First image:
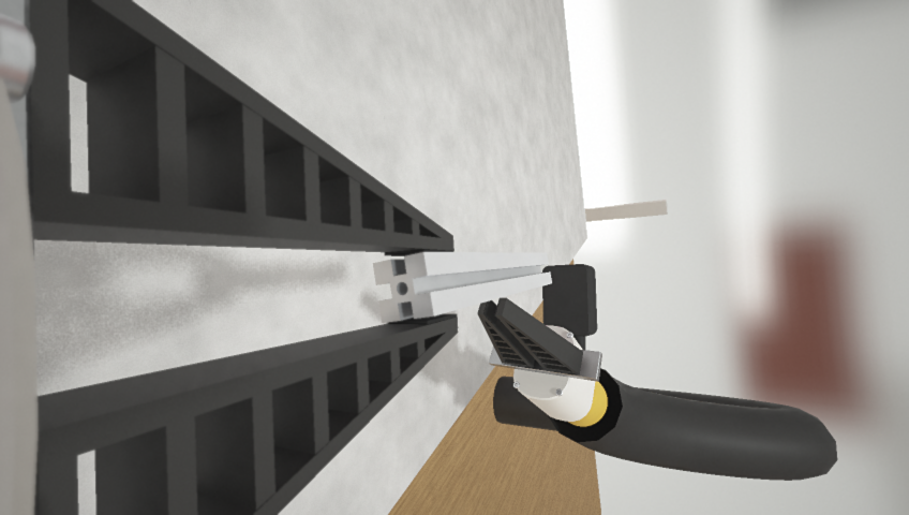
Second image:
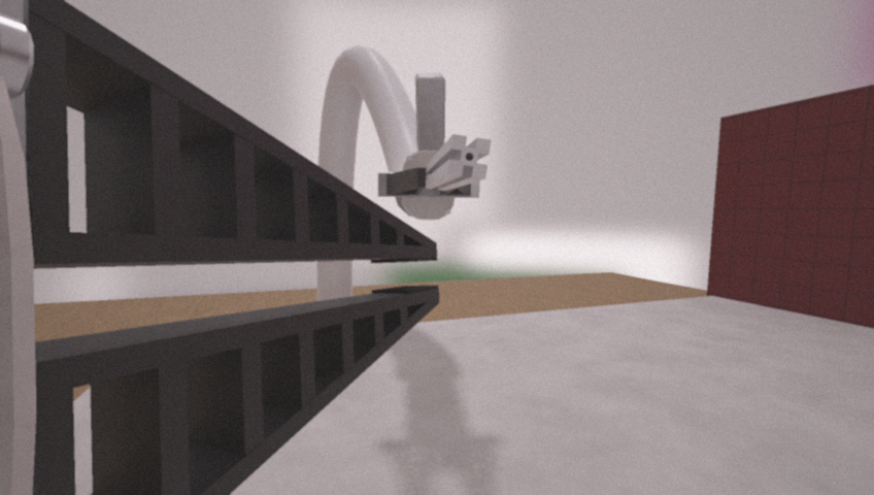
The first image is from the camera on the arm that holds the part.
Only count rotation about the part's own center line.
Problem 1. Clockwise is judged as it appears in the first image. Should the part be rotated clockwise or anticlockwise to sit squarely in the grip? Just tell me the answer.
clockwise
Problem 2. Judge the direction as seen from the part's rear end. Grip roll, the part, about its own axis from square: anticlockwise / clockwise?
anticlockwise
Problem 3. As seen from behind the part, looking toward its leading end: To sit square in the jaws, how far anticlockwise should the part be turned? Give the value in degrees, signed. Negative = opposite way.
-7
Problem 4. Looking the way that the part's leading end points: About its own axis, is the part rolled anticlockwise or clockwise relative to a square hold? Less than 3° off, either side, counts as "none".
anticlockwise
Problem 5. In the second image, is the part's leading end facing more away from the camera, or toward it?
toward
